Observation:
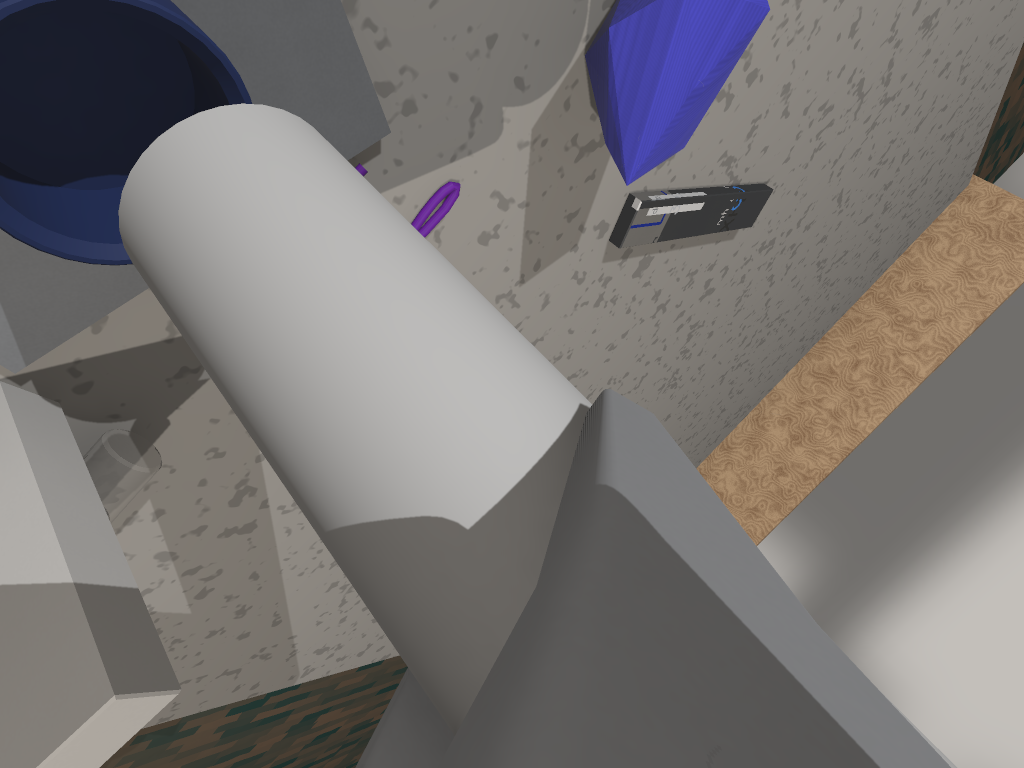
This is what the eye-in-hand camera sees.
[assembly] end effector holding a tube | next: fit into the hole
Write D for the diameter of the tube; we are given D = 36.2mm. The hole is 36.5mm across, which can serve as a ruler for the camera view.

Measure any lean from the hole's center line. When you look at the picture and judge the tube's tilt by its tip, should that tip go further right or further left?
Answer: The tip should go further right.

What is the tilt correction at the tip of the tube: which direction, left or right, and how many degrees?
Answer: Right, 2°

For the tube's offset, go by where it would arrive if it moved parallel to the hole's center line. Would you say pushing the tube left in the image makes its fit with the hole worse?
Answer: No

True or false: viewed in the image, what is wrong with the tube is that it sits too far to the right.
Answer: True

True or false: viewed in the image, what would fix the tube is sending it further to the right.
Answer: False

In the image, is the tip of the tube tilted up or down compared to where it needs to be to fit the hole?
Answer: up

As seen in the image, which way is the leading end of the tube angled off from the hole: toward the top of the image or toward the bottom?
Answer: top

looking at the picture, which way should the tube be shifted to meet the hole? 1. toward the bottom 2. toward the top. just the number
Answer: 2
